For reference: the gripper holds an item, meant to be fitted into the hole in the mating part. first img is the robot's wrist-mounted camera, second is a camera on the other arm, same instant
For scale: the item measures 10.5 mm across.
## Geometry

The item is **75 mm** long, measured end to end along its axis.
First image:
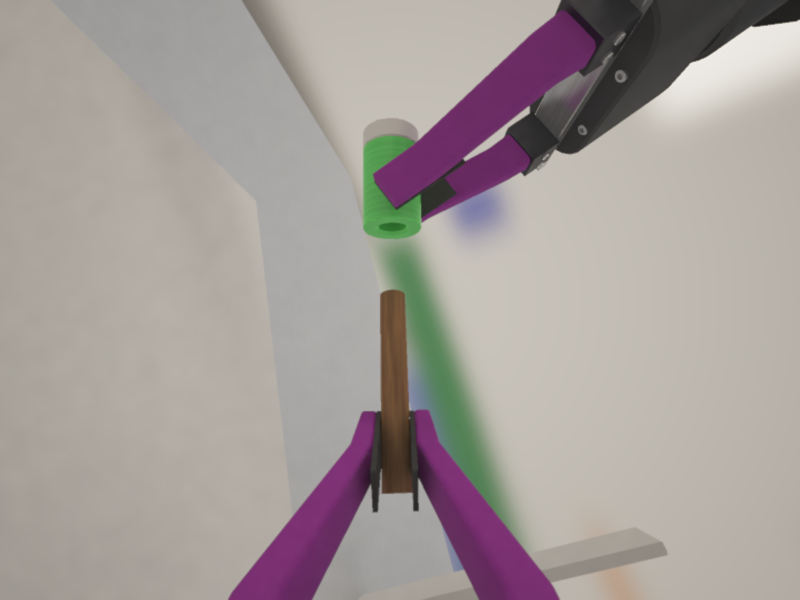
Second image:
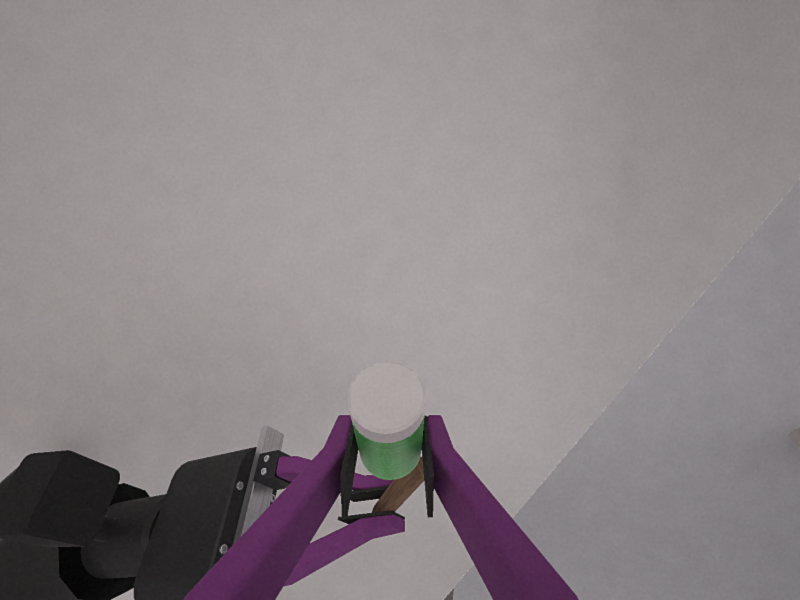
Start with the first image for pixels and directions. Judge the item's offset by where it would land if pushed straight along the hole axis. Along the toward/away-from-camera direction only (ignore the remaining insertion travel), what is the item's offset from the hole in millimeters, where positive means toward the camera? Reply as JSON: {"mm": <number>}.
{"mm": -11.3}
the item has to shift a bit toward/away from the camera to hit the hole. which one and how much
toward, 11.3 mm
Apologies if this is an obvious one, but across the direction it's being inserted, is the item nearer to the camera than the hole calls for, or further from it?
further
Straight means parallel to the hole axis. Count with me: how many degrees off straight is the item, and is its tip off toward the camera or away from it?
15 degrees, away from the camera.
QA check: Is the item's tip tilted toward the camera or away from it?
The tip is tilted 15° away from the camera.
